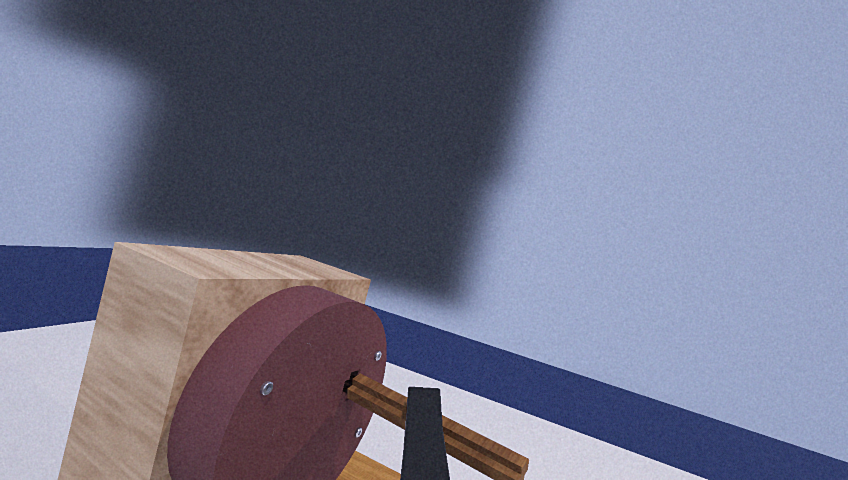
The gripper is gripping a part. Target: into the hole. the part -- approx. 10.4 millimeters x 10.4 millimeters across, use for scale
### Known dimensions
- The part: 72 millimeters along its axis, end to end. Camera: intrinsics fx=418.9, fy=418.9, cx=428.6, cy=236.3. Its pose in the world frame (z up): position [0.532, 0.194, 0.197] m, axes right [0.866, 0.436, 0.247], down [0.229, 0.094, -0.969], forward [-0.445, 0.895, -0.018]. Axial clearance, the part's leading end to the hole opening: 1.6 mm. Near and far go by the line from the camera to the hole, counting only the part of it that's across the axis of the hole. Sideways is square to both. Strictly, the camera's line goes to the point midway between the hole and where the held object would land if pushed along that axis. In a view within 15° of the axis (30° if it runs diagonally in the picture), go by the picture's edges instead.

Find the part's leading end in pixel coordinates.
(355, 386)
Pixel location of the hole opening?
(352, 385)
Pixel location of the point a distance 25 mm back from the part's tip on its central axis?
(404, 412)
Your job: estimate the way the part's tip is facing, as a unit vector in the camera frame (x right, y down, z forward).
[-0.83, -0.21, 0.51]
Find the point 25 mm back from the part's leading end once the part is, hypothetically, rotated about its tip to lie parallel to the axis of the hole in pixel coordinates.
(407, 411)
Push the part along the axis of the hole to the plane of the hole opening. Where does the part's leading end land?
(352, 385)
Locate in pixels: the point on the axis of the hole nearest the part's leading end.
(355, 386)
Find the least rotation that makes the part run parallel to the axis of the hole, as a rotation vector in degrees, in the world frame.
[0, 1, 4]
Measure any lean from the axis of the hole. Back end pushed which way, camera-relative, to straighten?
Away from the camera.
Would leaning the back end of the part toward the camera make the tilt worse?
Yes
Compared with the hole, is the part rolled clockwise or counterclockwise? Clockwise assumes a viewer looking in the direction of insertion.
counterclockwise
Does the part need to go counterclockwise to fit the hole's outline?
No
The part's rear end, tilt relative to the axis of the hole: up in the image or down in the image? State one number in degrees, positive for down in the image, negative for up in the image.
1.4
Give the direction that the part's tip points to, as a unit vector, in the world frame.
[-1.00, 0.07, -0.01]
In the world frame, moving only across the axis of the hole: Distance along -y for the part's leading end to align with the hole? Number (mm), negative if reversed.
0
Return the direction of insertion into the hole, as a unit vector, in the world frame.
[-1.00, 0.00, 0.00]
